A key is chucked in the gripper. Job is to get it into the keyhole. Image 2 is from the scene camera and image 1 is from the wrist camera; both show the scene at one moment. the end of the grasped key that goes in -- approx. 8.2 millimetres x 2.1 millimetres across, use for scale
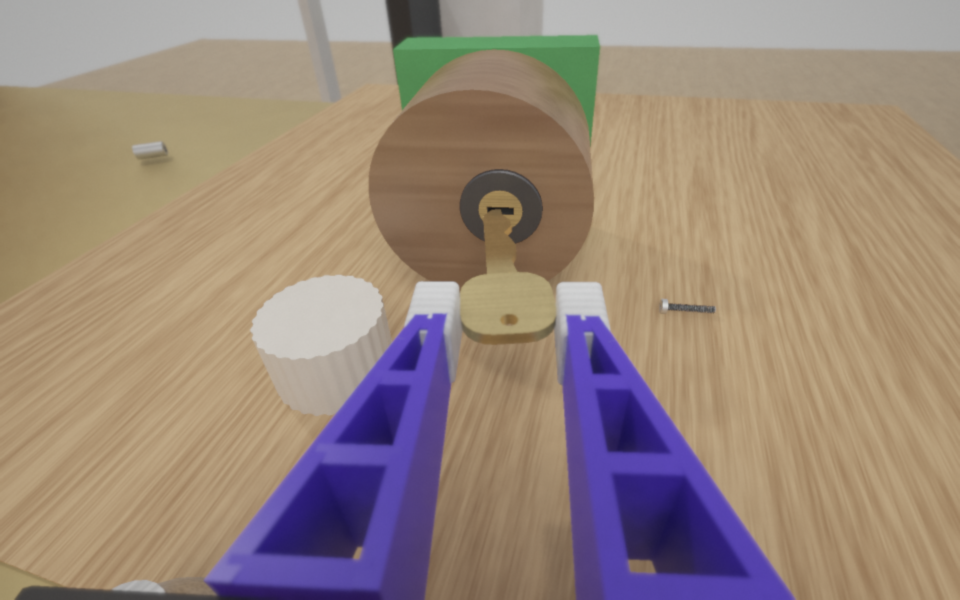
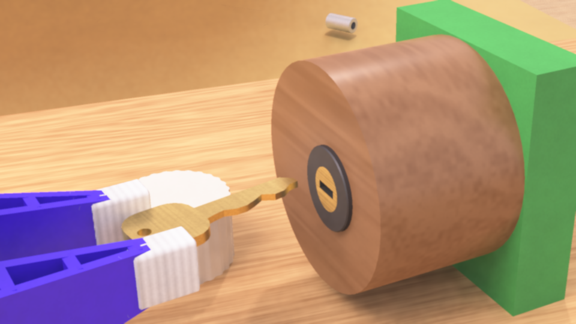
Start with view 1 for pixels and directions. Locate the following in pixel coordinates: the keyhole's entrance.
(500, 210)

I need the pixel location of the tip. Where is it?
(496, 212)

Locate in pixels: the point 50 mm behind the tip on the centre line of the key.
(509, 325)

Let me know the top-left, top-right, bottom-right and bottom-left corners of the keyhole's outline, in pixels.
(486, 206), (514, 207), (514, 215), (486, 214)

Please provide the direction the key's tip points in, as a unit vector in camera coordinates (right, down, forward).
[-0.04, -0.62, 0.78]

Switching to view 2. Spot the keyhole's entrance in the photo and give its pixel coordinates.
(326, 189)

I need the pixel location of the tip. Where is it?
(295, 182)

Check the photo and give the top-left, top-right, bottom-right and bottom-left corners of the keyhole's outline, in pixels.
(319, 179), (333, 191), (333, 199), (319, 187)

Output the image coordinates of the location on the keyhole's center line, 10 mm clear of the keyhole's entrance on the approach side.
(296, 196)

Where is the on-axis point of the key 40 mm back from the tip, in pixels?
(177, 225)

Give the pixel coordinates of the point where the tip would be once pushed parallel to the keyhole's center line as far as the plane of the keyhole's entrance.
(326, 174)

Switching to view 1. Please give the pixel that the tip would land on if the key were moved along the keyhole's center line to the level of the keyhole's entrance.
(500, 196)

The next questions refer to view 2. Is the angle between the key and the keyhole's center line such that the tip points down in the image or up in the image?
Up

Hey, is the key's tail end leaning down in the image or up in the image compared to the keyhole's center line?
Down

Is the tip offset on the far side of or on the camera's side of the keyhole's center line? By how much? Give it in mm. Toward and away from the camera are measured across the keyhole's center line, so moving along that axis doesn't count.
Camera's side, 2.7 mm

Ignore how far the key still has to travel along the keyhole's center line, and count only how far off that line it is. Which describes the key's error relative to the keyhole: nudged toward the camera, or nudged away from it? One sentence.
It's nudged toward the camera.

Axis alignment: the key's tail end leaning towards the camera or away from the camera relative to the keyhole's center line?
Towards

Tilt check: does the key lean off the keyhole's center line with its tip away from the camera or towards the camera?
Away
